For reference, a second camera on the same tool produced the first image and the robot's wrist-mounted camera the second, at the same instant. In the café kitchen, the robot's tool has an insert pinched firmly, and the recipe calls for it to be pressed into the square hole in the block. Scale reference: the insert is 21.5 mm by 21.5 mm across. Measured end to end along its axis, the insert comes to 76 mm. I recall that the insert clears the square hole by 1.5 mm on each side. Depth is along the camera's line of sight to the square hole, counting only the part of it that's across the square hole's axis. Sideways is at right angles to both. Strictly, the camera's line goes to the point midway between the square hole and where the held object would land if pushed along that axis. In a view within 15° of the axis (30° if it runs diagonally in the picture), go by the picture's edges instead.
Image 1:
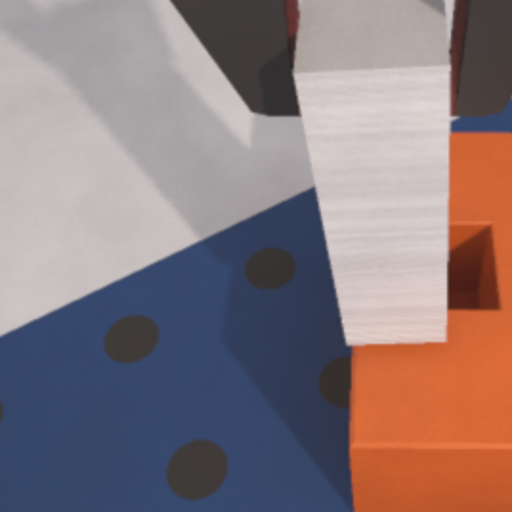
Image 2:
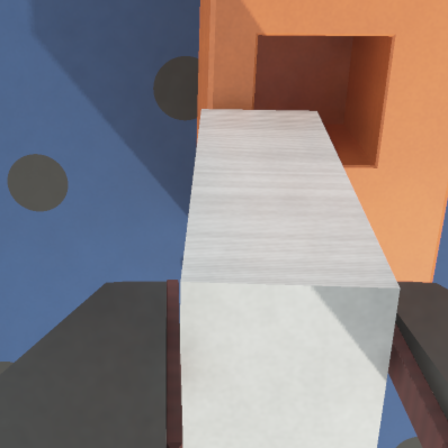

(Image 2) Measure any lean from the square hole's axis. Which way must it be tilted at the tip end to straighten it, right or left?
left
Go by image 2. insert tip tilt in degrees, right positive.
3
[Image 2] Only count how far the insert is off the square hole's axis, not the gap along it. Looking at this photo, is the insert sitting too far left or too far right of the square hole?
It's sitting too far left.
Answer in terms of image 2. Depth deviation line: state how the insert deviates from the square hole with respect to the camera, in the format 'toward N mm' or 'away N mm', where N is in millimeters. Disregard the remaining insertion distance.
away 4.4 mm
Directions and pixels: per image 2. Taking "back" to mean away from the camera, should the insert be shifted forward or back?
forward
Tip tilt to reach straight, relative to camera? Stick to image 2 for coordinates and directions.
3° toward the camera.
